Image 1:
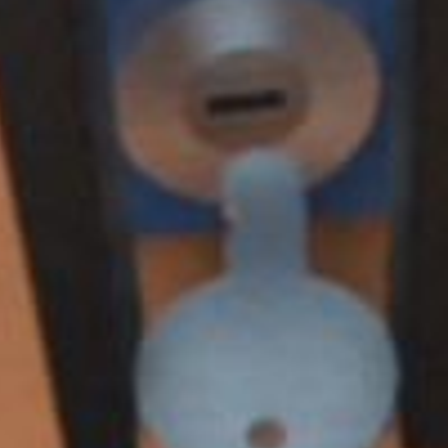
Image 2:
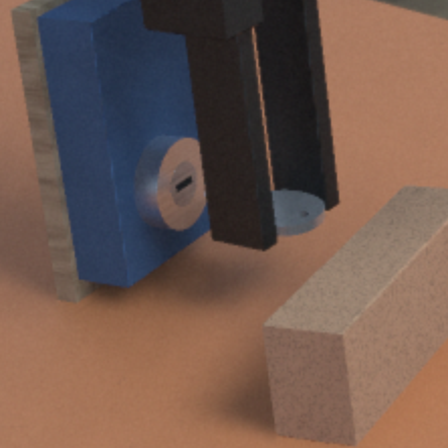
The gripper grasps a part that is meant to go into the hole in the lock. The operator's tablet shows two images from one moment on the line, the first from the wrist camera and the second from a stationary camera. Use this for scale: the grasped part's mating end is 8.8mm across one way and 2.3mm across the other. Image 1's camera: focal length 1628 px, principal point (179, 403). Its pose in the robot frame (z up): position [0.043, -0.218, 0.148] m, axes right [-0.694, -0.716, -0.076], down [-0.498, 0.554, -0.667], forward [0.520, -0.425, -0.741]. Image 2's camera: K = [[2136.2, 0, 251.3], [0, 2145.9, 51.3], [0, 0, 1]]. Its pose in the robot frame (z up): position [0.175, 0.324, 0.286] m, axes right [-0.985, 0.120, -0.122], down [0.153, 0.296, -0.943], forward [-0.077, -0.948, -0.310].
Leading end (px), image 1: (261, 156)
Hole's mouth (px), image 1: (246, 101)
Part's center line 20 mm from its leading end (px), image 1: (263, 297)
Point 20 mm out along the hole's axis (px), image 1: (266, 219)
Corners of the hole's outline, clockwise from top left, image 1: (205, 97), (286, 88), (286, 106), (207, 115)
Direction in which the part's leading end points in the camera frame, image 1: [0.02, -0.81, 0.59]
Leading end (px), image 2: (207, 189)
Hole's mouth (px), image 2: (184, 183)
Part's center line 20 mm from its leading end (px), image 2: (256, 204)
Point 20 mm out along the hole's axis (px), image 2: (235, 190)
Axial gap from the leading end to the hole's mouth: 8.5 mm
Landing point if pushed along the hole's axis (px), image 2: (185, 186)
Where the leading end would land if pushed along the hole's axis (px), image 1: (253, 109)
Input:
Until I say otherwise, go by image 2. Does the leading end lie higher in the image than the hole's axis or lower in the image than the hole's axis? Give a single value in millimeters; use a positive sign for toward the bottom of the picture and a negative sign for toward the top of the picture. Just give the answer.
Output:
0.7
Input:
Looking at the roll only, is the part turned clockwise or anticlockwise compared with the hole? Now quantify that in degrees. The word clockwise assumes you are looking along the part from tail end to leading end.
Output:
0°
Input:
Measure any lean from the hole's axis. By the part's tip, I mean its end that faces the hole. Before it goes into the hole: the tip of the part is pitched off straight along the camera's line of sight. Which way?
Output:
Away from the lens
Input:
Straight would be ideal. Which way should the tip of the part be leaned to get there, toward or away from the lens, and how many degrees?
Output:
Toward the lens, 3°
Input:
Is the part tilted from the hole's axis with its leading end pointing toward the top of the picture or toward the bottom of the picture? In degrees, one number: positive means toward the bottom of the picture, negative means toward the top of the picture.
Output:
-8
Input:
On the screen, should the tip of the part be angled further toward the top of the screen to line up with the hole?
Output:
No
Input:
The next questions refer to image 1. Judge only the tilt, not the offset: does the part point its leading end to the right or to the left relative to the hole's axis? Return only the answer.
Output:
Right
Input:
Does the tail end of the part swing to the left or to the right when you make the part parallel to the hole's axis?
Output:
Right
